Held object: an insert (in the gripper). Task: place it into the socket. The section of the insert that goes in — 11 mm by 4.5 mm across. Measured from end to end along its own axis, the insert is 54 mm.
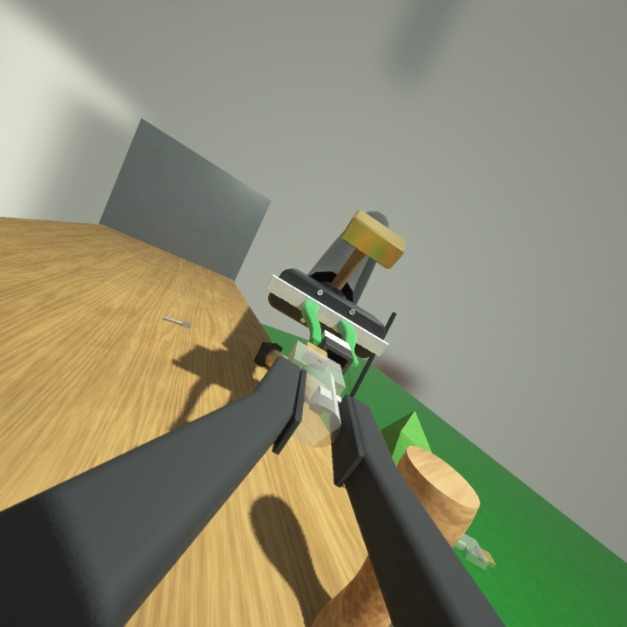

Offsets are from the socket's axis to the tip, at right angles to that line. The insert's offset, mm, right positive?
-9.4 mm
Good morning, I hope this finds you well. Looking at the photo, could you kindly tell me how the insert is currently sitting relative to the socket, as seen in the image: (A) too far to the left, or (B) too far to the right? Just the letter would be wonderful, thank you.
A
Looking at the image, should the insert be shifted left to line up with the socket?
No
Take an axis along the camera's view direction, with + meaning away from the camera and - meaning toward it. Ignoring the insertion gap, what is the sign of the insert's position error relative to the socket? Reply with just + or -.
-
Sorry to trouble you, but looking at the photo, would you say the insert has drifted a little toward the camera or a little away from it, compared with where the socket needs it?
toward
